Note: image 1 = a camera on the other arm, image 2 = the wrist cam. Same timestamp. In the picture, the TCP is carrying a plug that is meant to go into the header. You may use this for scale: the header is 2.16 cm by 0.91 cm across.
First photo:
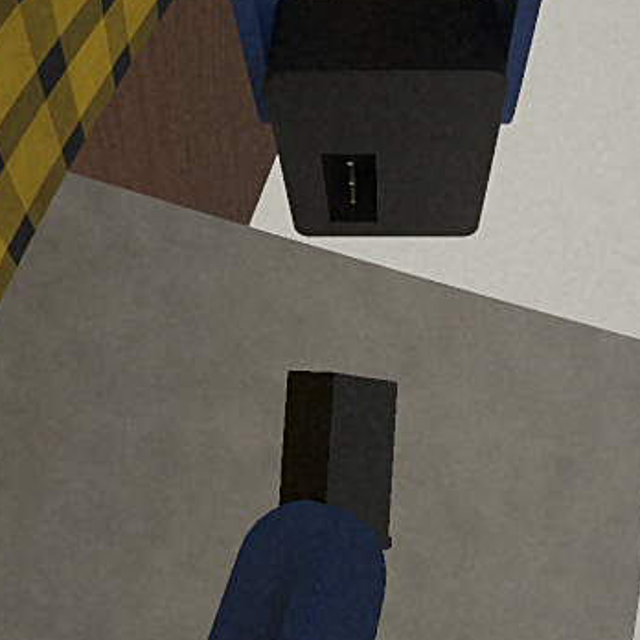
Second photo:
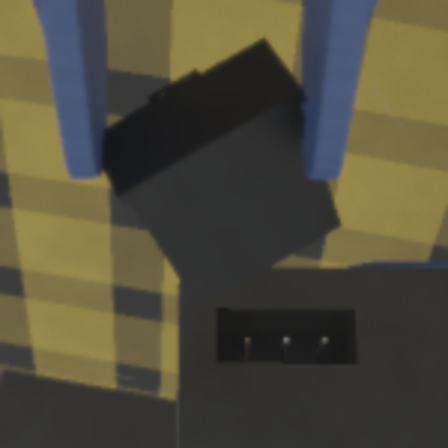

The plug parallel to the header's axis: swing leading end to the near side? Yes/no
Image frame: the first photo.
no

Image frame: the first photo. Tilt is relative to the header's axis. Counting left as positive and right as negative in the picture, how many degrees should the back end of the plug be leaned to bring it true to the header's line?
-2°

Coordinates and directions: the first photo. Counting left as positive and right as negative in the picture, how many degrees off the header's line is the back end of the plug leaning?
2°

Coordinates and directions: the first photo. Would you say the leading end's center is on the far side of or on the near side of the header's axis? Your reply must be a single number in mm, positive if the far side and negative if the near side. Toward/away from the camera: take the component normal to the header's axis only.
6.2

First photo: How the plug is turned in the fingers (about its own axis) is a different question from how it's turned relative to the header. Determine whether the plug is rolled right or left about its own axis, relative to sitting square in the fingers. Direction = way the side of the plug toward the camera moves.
left

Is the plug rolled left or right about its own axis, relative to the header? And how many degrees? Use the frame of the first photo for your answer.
left, 27°

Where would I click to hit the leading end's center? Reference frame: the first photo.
[346, 376]

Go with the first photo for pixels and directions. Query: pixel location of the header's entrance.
[351, 190]

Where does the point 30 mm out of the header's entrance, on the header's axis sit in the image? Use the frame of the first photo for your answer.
[346, 350]

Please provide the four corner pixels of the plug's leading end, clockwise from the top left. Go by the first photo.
[287, 370], [334, 372], [397, 381], [355, 380]

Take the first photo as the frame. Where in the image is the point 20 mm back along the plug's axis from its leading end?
[338, 497]

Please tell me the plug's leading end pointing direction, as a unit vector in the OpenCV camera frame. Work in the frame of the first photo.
[0.06, -0.97, 0.26]

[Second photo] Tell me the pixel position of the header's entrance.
[286, 335]

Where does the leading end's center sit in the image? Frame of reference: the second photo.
[255, 243]

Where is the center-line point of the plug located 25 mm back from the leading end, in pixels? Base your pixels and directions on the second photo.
[204, 137]

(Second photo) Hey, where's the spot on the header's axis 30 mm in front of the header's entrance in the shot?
[302, 254]

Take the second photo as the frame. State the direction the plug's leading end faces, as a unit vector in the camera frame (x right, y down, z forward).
[0.26, 0.38, 0.89]

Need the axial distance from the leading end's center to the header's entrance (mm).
32.2 mm

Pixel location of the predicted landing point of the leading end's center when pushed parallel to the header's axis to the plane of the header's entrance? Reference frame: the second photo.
[246, 333]

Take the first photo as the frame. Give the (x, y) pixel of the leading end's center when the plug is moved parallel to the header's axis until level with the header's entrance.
[350, 209]
